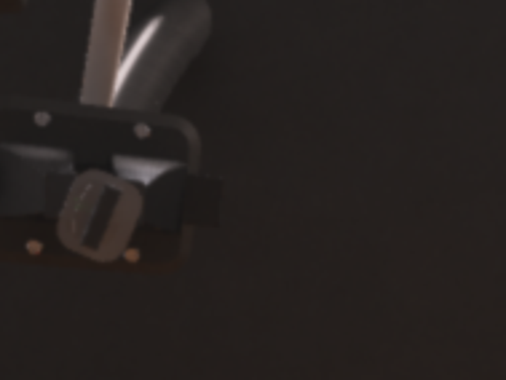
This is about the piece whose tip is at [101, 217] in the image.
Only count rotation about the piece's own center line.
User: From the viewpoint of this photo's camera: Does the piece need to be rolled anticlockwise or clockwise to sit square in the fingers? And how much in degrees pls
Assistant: 18 degrees anticlockwise
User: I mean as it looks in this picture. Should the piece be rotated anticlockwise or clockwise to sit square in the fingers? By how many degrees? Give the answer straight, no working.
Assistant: 18 degrees anticlockwise
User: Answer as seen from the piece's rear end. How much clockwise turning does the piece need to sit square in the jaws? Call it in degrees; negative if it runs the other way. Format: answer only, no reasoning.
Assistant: 18
